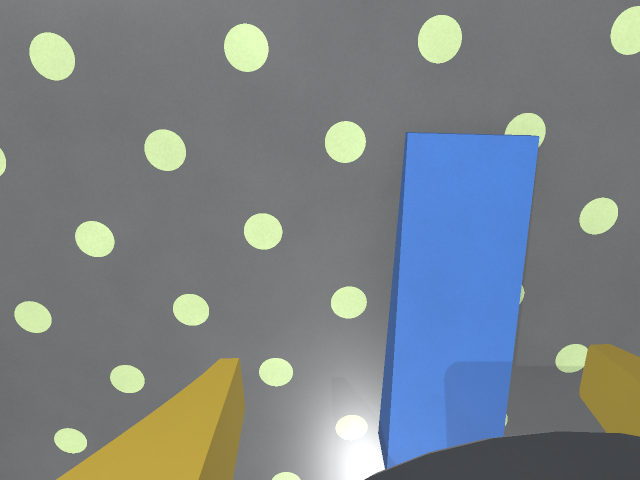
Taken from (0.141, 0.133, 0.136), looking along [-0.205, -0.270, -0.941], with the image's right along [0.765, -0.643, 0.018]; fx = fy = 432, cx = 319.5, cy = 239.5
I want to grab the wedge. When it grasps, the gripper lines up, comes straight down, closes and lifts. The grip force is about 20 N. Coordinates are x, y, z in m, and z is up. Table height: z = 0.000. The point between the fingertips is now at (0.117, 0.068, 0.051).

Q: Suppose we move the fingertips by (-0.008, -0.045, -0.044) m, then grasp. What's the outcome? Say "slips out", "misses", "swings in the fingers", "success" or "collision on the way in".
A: success
